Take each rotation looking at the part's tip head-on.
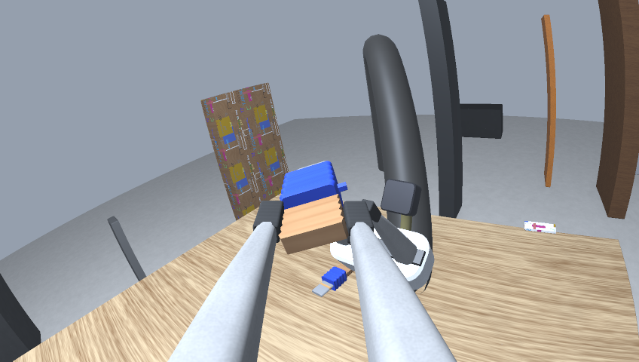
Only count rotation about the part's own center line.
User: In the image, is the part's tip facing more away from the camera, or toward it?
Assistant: away

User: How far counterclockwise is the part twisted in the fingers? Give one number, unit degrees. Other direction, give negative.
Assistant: -18
